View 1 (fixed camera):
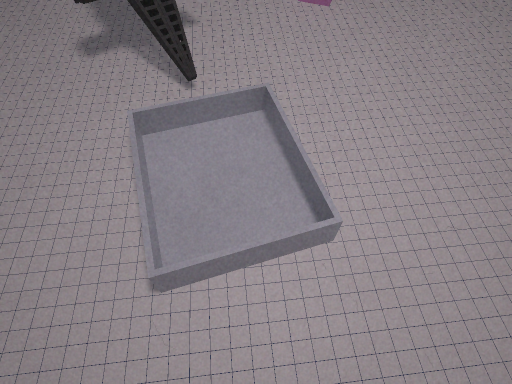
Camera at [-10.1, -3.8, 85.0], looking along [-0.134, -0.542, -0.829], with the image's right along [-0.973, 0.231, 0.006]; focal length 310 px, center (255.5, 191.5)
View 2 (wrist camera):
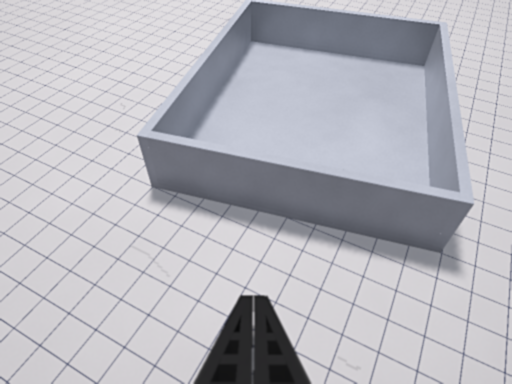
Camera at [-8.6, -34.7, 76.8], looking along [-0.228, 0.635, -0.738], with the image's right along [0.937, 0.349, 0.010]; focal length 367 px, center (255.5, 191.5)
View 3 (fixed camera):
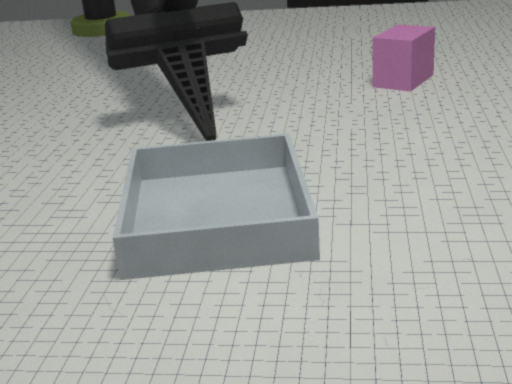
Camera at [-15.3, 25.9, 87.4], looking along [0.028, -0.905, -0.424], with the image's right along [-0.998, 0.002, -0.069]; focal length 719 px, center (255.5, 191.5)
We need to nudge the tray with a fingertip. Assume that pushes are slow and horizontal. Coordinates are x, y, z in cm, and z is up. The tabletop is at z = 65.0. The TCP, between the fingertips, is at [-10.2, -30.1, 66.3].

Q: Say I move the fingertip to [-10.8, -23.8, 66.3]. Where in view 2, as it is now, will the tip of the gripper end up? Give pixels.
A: [295, 166]

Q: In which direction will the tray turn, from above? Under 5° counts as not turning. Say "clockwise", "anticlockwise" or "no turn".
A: no turn

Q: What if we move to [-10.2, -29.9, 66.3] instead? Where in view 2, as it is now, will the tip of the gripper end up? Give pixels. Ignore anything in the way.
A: [256, 301]

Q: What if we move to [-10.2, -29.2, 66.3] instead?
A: [263, 282]

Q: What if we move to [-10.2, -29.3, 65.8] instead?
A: [262, 290]

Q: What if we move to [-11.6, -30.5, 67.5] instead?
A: [202, 283]

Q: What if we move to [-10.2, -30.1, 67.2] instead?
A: [253, 293]
